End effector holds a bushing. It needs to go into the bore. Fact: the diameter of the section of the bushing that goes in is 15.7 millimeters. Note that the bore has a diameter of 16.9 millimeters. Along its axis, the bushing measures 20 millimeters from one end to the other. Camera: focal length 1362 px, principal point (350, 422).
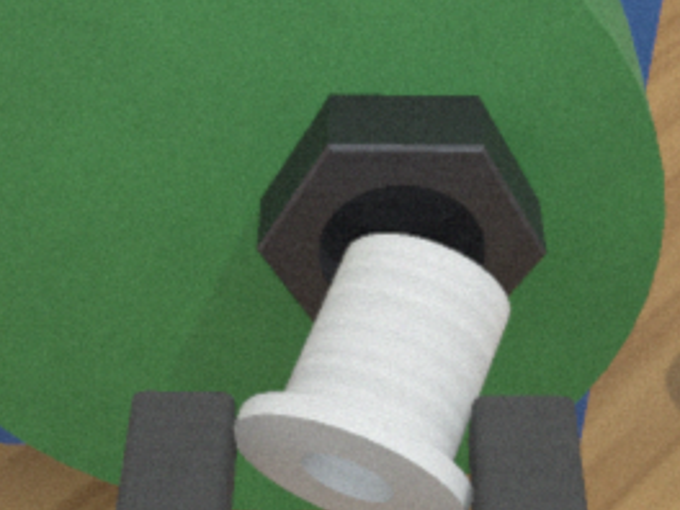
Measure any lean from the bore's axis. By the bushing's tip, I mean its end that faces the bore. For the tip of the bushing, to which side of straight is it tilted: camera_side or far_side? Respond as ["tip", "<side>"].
["tip", "camera_side"]

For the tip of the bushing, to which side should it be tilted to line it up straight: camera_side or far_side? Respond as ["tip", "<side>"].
["tip", "far_side"]

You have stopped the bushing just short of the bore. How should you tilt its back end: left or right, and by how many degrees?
Right, 22°

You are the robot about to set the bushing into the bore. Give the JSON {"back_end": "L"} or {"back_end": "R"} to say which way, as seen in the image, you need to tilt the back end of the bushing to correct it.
{"back_end": "R"}

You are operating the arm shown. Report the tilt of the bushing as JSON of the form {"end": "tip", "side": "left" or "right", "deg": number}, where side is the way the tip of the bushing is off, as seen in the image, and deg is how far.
{"end": "tip", "side": "right", "deg": 22}

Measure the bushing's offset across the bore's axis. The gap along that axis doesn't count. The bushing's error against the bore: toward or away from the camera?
Toward

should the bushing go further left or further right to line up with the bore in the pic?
further left
